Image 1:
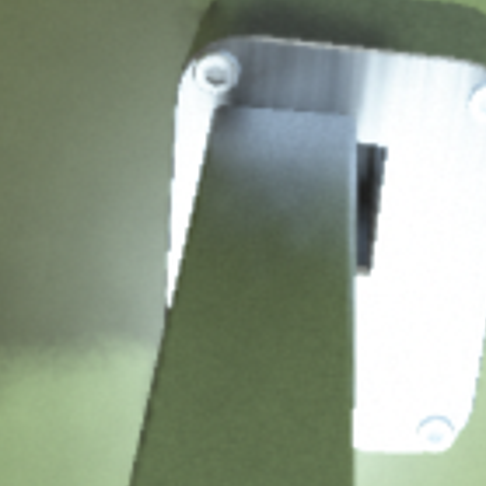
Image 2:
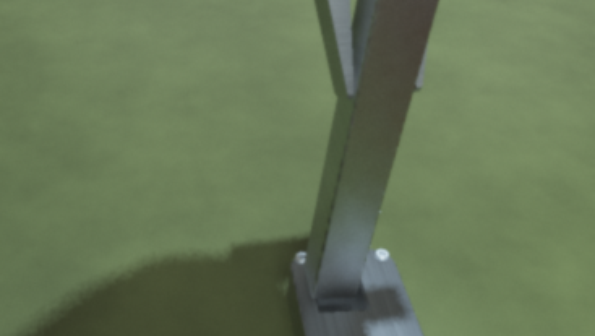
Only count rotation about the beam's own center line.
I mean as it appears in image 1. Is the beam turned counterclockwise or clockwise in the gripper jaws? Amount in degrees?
Clockwise, 7°

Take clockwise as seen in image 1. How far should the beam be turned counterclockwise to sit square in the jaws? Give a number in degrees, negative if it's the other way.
7

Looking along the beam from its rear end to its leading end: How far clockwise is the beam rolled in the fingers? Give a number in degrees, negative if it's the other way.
7
